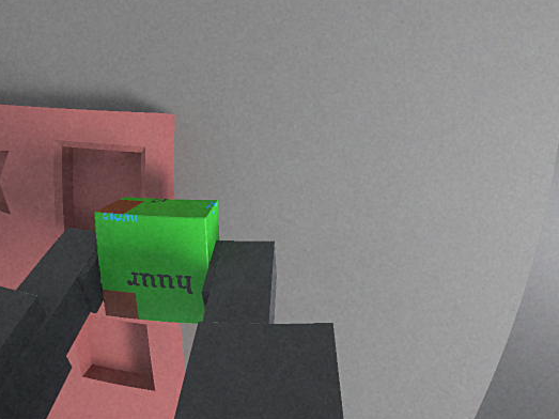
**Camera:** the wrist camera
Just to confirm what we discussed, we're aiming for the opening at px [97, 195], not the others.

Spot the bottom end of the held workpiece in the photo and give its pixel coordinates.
(172, 244)
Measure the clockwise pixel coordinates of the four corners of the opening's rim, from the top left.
(58, 146), (139, 152), (141, 244), (61, 233)
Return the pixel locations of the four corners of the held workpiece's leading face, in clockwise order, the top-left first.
(125, 196), (217, 199), (222, 289), (132, 284)
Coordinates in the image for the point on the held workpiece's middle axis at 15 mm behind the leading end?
(159, 262)
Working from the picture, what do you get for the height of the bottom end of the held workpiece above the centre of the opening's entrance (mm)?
10.3
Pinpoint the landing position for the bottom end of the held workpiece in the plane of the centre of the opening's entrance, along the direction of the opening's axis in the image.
(181, 235)
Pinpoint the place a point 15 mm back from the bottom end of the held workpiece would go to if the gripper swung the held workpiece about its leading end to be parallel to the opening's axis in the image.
(156, 261)
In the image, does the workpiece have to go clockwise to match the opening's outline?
Yes.
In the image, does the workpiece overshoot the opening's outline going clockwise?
No.
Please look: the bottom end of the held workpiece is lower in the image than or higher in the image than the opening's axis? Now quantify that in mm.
10.1 mm lower
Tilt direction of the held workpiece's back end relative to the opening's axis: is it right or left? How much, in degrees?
2° right
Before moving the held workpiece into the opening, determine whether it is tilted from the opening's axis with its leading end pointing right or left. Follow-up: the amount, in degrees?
2° left
